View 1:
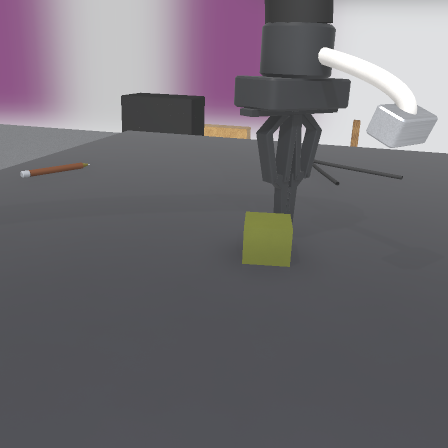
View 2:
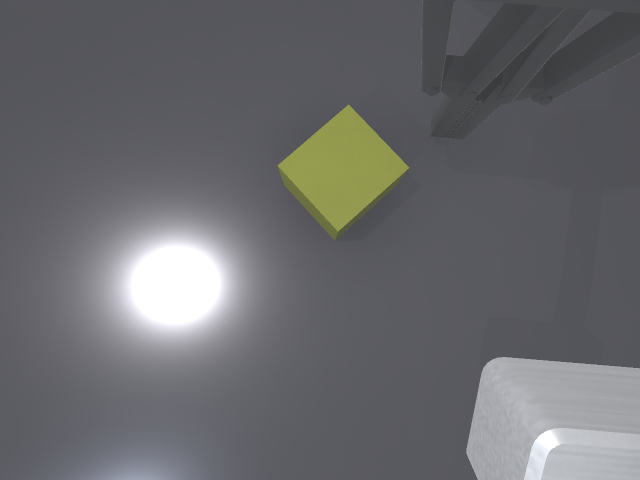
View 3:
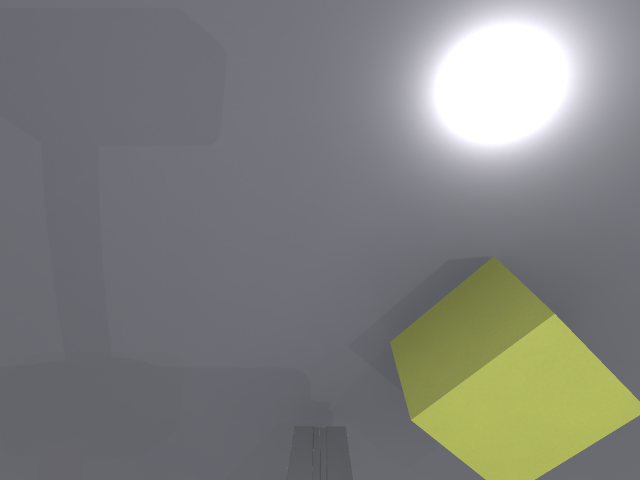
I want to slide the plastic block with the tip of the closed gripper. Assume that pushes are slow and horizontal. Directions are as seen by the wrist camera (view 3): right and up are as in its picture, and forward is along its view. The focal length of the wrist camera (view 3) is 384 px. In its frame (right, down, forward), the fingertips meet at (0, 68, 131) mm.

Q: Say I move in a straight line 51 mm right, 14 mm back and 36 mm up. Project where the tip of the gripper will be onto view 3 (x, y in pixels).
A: (487, 344)

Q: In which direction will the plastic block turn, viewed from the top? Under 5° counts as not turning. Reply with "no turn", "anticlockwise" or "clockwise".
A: clockwise

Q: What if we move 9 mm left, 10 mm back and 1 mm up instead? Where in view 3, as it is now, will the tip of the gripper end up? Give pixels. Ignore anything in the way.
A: (290, 450)
